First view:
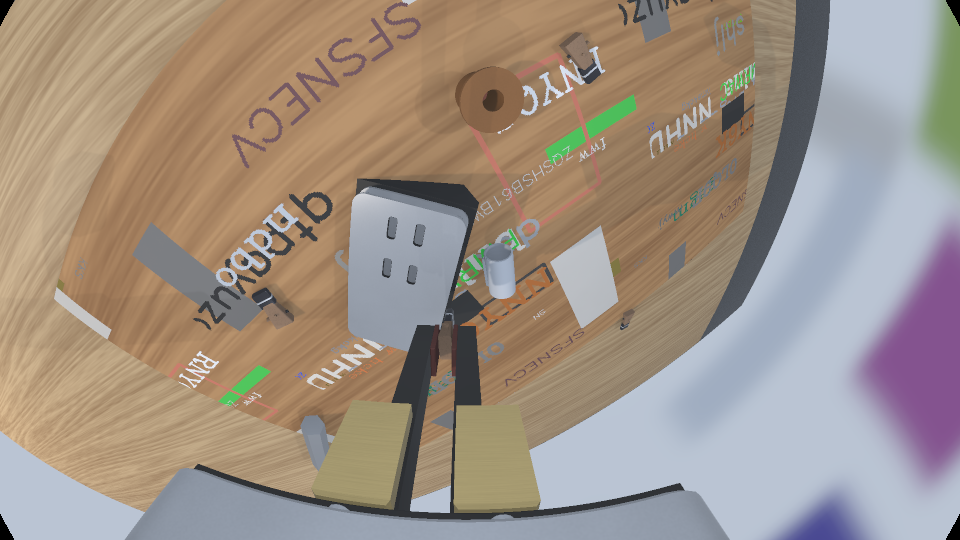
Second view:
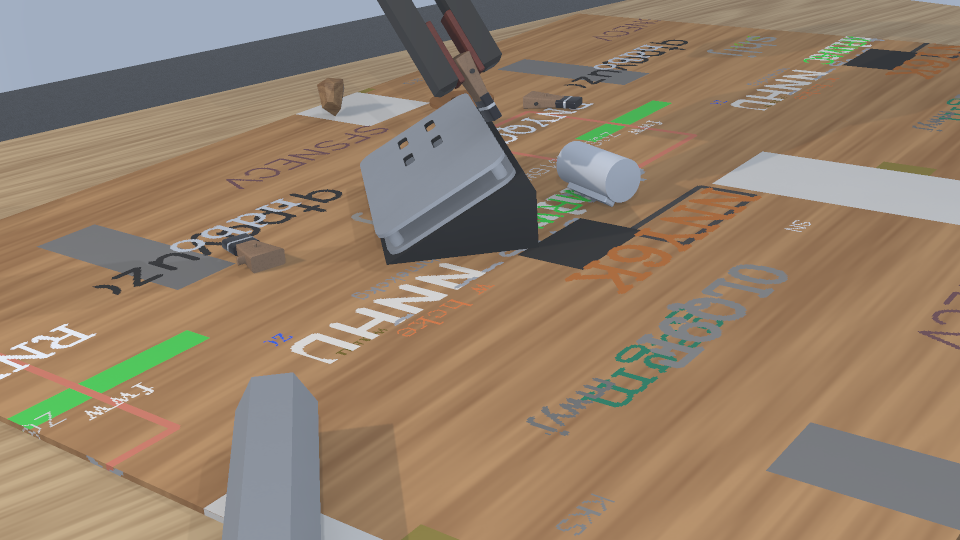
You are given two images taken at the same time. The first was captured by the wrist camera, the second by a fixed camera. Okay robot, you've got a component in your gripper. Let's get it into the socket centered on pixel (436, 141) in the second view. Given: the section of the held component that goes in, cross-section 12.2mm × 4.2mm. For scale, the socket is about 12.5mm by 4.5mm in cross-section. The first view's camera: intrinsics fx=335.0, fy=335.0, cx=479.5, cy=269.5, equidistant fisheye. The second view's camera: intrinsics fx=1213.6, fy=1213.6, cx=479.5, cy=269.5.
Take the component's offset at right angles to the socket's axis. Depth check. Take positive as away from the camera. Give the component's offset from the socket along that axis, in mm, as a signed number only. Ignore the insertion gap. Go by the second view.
-22
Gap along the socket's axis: 1 mm
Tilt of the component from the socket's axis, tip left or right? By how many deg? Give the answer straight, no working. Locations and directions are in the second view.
Left, 2 degrees
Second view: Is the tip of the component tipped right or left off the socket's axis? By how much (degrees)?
Left, 2 degrees
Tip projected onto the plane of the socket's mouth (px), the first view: (450, 315)
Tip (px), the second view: (494, 118)
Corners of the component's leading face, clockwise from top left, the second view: (486, 122), (493, 117), (502, 115), (495, 120)
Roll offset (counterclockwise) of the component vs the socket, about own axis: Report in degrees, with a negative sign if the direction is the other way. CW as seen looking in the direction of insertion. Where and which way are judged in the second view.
+18
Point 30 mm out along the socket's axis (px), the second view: (398, 85)
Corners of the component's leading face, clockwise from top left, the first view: (446, 308), (453, 308), (454, 325), (448, 325)
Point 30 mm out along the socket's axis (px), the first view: (396, 310)
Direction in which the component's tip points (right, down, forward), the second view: [0.51, 0.83, 0.23]
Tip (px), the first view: (450, 317)
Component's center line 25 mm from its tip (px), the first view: (446, 342)
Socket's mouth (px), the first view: (412, 275)
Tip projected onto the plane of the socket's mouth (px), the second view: (495, 121)
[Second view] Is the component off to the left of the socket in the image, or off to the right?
It's off to the right.
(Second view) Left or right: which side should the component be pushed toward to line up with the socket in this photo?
left
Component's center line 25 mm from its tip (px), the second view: (463, 67)
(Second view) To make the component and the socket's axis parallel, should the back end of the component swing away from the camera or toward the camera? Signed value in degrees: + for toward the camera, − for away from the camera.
+11
